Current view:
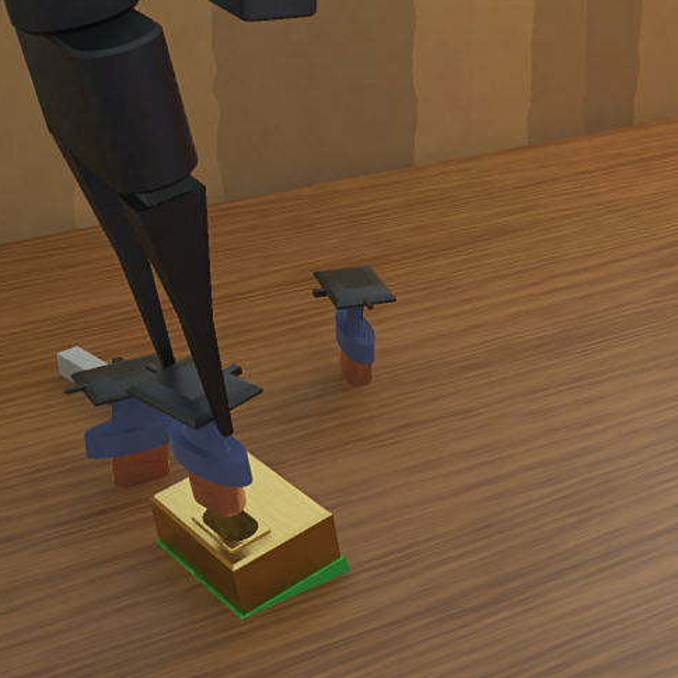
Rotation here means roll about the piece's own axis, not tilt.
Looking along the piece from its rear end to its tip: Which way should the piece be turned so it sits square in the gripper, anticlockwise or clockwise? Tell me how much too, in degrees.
Clockwise, 13 deg

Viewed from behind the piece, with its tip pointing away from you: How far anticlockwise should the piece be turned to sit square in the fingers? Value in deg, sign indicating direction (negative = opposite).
-13

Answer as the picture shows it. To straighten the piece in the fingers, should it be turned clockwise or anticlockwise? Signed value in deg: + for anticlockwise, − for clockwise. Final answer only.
-13

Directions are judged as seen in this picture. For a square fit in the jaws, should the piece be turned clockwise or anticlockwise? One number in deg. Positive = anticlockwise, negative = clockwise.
-13
